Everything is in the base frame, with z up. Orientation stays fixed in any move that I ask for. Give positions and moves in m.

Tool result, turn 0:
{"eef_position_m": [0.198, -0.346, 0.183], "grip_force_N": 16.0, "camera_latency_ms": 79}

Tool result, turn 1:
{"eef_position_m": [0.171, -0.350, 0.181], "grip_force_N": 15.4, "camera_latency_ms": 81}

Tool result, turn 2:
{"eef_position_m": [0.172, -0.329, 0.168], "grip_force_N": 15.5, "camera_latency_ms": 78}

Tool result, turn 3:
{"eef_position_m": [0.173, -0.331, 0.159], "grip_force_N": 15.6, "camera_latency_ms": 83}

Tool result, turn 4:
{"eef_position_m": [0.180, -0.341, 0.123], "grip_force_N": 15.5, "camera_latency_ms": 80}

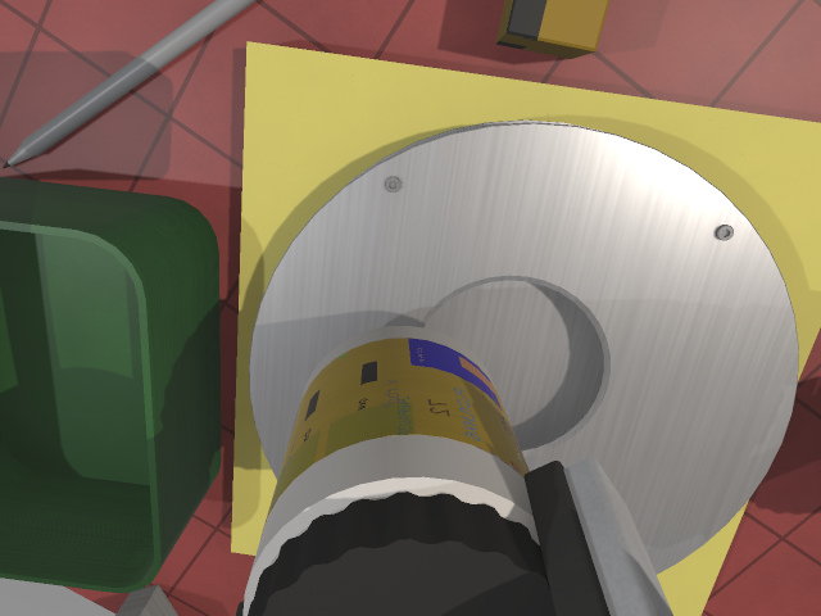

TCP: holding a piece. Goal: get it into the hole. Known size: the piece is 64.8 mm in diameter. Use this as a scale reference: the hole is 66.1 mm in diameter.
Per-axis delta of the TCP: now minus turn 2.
[0.008, -0.012, -0.045]
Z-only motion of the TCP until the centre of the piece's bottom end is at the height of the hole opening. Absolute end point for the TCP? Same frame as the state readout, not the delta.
[0.180, -0.341, 0.106]
